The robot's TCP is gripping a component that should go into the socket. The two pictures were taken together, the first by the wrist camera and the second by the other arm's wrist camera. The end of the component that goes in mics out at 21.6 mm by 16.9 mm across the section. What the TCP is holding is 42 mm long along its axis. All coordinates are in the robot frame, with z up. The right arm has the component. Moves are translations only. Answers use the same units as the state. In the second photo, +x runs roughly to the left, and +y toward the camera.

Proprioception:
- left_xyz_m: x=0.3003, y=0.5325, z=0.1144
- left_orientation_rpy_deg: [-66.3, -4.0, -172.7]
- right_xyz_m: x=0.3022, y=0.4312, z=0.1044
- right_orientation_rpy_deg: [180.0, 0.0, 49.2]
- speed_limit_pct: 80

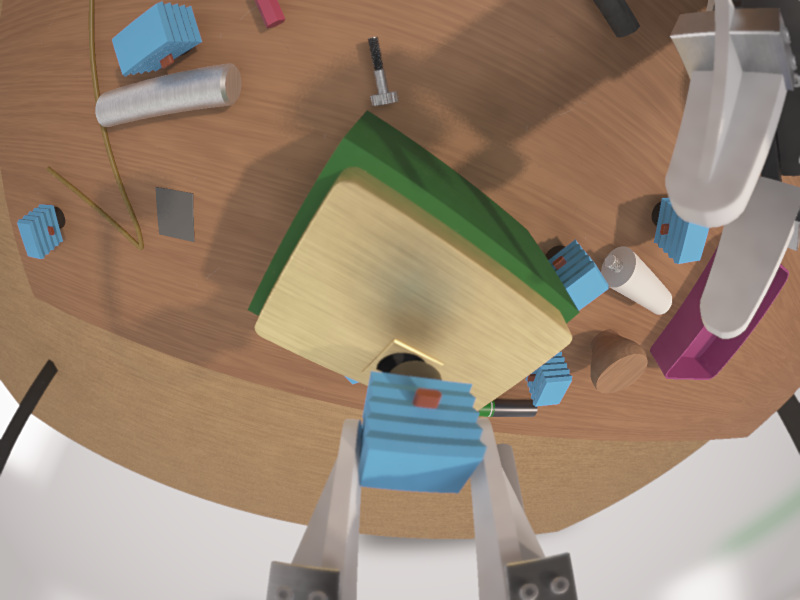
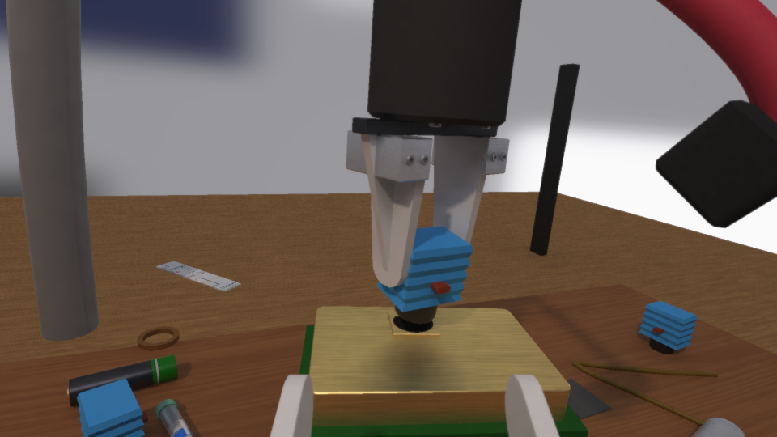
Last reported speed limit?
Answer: 80%
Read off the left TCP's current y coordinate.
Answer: 0.5325 m
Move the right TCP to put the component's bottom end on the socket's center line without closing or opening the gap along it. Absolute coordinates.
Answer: x=0.3027, y=0.4246, z=0.1044
